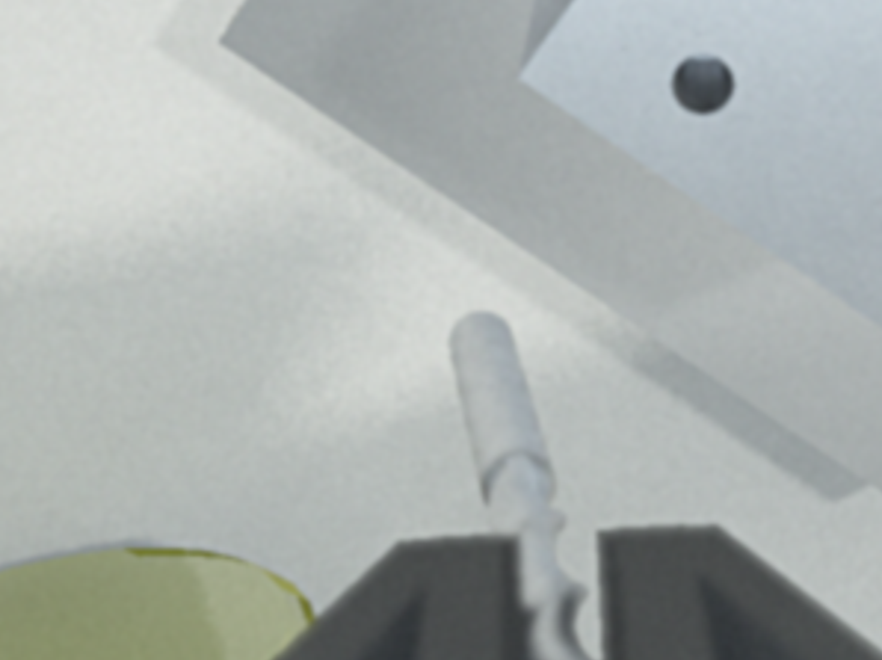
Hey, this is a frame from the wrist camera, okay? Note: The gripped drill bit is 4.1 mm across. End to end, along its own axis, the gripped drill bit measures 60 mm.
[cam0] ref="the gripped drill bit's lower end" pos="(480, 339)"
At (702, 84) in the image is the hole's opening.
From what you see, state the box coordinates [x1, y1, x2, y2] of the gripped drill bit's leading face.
[454, 314, 506, 364]
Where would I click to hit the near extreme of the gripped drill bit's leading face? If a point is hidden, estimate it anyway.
(482, 314)
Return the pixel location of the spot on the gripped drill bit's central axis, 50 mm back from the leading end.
(562, 655)
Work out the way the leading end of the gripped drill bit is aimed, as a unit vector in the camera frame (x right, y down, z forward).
[-0.11, -0.29, 0.95]
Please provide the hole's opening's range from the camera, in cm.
22.4 cm
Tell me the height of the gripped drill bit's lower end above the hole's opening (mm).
40 mm
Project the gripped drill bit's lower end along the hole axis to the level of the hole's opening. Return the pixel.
(519, 146)
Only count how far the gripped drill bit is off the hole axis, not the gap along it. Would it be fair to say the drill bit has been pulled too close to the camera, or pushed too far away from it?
pushed
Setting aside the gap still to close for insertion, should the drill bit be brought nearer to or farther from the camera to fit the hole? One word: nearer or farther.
nearer
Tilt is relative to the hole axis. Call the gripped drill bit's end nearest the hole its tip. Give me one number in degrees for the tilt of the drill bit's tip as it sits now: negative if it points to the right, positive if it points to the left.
+8.1°
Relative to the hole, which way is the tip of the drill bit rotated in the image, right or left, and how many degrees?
Left, 8.1 degrees
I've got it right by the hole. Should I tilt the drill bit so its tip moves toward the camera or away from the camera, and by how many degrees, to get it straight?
Tip toward the camera, 4.8°
